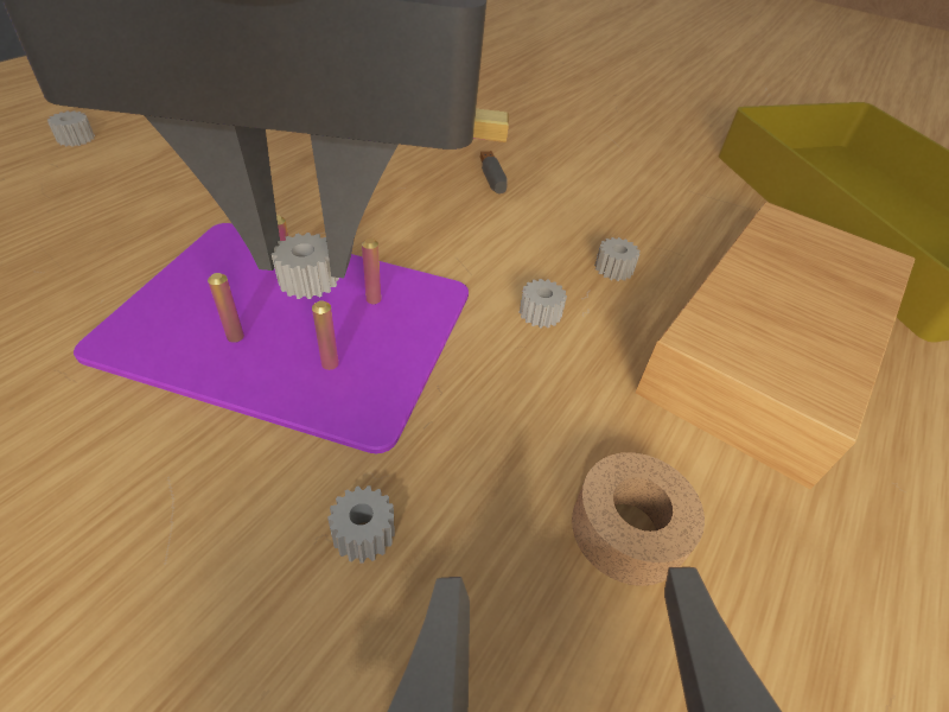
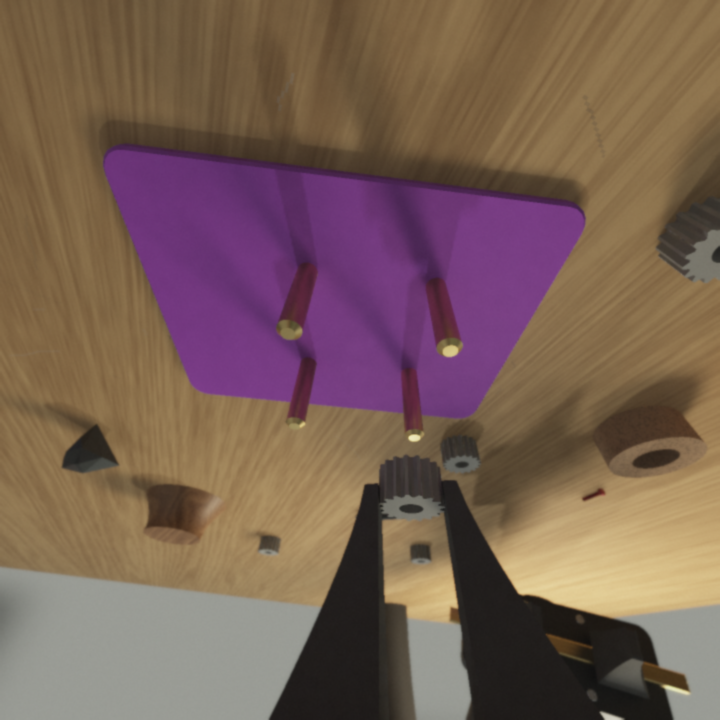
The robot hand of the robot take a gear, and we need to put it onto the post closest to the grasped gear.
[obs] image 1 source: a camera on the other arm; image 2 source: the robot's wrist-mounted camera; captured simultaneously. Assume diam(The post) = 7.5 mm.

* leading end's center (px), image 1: [309, 280]
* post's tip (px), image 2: [414, 438]
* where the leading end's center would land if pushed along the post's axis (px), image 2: [407, 439]
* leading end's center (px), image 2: [409, 469]
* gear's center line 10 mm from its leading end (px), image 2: [410, 497]
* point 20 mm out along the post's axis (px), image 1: [314, 263]
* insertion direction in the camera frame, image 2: [0.04, -0.70, 0.71]
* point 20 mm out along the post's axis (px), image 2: [418, 488]
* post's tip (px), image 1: [320, 304]
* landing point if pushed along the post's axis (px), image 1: [313, 305]
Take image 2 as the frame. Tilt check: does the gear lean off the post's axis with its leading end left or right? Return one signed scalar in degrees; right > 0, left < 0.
+1
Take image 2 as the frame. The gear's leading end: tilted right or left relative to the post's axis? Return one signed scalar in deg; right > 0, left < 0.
+1
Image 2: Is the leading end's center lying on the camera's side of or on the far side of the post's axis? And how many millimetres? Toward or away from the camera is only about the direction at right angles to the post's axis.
far side, 1.0 mm
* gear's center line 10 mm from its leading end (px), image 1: [304, 258]
